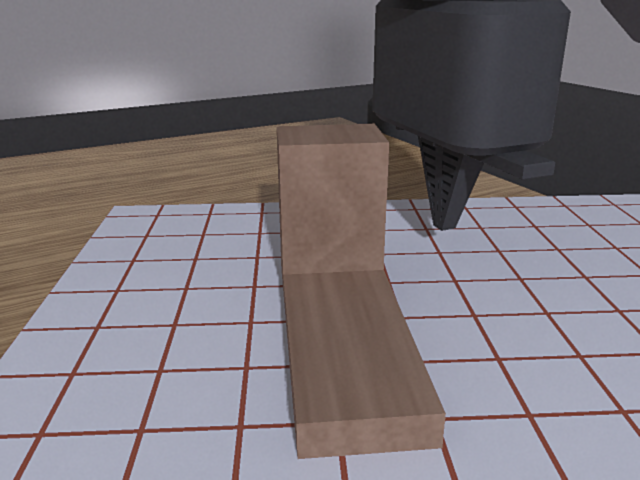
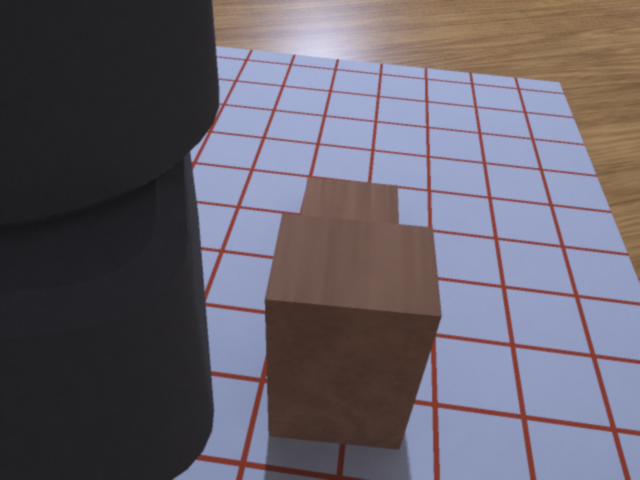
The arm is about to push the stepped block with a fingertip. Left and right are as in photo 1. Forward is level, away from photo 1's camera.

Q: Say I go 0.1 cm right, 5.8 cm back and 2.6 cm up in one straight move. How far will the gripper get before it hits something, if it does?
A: All the way
